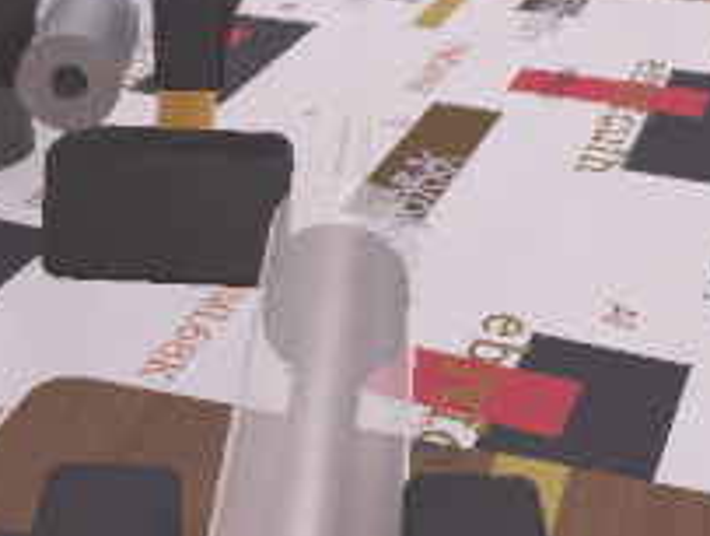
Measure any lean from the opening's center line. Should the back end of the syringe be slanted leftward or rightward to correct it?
It should be slanted rightward.

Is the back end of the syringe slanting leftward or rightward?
It slants leftward.

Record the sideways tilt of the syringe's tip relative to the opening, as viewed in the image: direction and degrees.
Right, 4°

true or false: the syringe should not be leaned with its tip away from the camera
false

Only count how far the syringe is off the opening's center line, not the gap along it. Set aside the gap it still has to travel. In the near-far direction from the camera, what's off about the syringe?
It's too near the camera.

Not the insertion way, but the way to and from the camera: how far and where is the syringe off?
6 mm too close to the camera

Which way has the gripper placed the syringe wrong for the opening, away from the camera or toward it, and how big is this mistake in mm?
Toward the camera, 6 mm.

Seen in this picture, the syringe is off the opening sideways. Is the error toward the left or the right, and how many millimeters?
Toward the right, 34 mm

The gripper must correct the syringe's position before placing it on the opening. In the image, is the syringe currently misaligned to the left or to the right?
To the right
